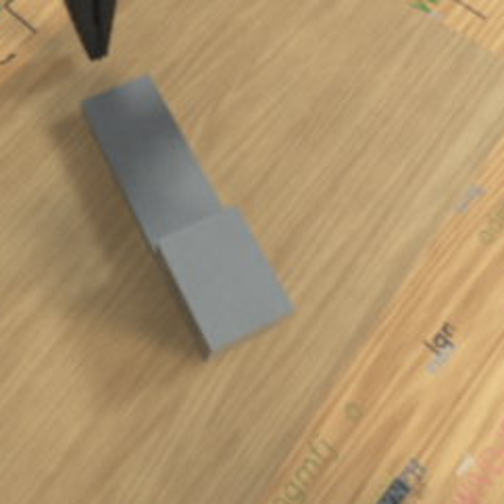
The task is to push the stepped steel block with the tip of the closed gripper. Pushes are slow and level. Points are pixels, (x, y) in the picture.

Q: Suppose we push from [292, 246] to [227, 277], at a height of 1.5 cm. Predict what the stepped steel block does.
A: It slides, and turns clockwise by about 15° (seen from above).
